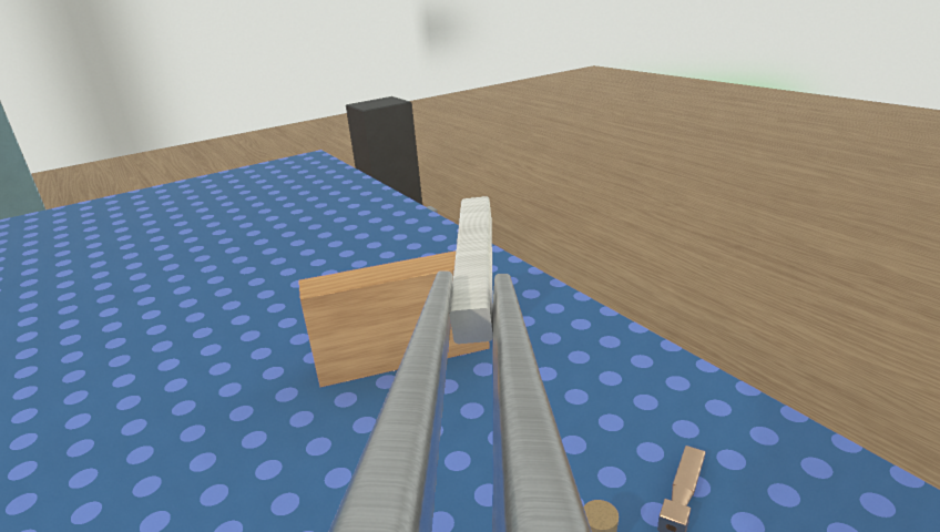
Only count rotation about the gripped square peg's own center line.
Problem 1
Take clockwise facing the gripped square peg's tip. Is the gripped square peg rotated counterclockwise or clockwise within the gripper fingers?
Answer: Clockwise

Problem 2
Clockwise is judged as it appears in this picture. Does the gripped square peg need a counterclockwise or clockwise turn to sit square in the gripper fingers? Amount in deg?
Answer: Clockwise, 9°
